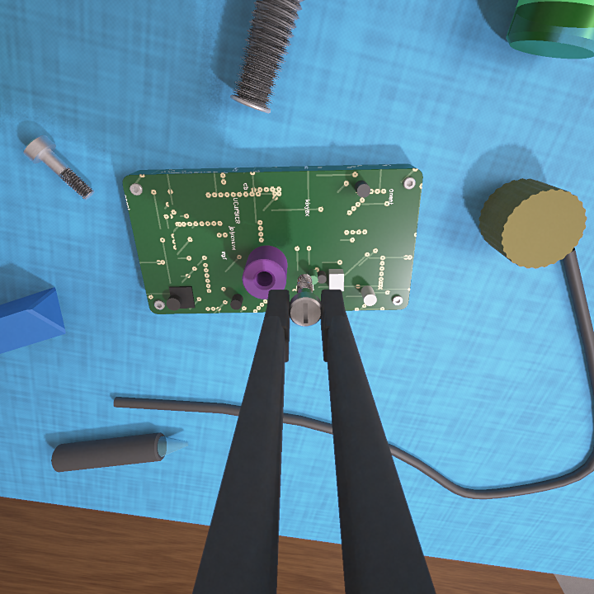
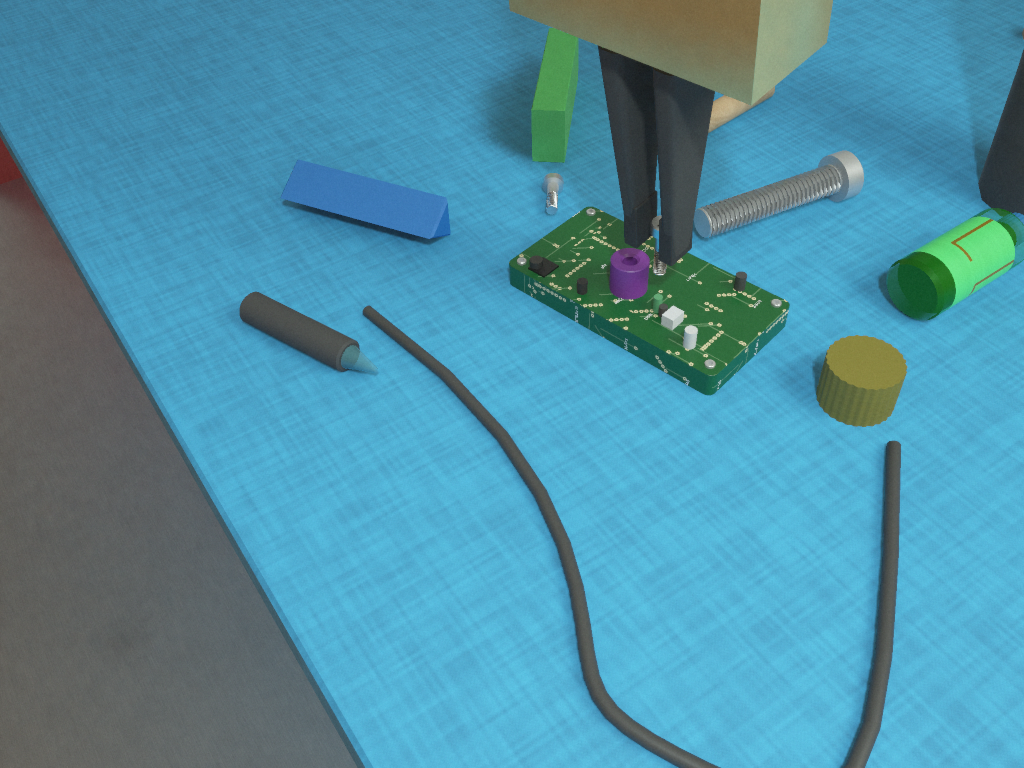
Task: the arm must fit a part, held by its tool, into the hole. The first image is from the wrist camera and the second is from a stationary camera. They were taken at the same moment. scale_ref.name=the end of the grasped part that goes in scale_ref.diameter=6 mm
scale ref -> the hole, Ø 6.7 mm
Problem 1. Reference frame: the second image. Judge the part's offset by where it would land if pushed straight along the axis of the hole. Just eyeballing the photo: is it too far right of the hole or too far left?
It's too far right.
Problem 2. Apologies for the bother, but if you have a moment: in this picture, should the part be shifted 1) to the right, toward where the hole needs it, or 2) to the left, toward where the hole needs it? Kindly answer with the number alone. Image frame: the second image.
2
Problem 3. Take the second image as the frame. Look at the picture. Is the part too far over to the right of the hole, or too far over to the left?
right
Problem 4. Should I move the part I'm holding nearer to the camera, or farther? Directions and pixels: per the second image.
I should move it farther.
